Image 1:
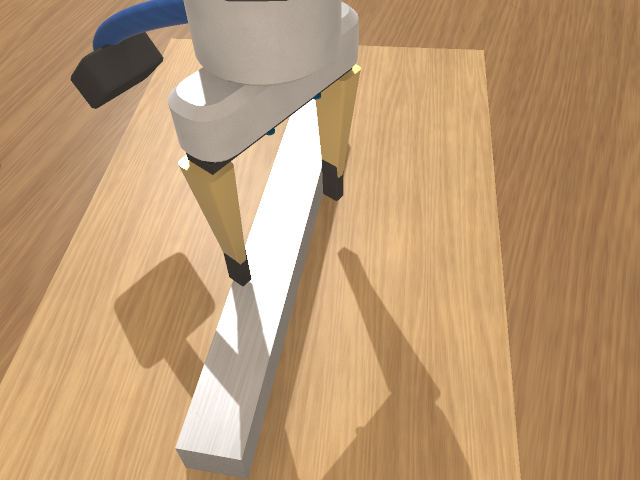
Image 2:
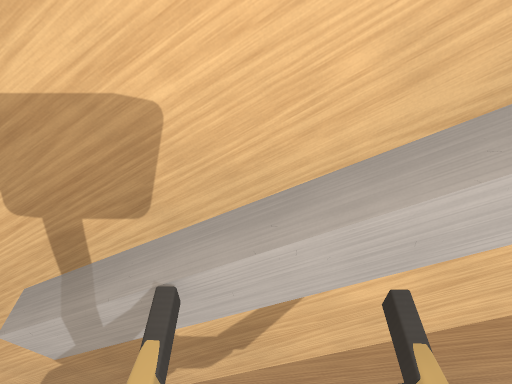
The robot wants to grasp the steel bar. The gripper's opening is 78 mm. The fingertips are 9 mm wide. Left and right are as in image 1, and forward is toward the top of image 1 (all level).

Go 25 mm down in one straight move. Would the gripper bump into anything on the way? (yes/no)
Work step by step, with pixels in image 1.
Path of the gripper's tip: (289, 234) to (292, 259)
Height above the table: 27 mm to 2 mm
After 3 mm, a finger hits the steel bar at (237, 272).
Answer: yes
